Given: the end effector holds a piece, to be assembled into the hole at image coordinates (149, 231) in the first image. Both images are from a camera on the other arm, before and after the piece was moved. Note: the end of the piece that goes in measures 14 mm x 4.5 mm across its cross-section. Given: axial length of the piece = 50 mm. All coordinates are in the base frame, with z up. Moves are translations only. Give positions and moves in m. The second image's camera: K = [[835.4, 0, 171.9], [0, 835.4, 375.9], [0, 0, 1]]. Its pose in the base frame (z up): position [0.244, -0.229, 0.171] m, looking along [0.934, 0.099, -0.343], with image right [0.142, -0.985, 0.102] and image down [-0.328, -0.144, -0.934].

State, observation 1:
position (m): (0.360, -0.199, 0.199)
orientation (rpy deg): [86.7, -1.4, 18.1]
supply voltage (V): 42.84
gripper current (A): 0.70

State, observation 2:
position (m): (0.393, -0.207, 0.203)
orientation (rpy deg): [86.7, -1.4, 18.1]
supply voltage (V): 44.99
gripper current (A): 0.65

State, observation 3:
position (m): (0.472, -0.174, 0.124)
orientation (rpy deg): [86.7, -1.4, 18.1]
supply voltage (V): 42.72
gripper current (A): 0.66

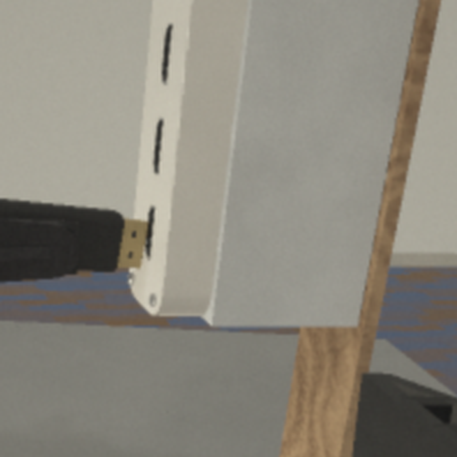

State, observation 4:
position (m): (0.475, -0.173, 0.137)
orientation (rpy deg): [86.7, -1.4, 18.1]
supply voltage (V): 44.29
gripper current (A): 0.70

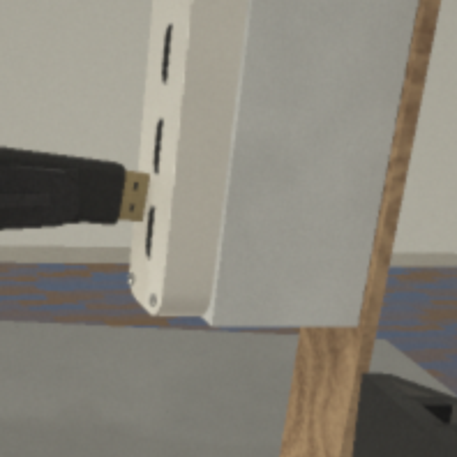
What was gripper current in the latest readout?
0.70 A

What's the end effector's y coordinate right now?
-0.173 m
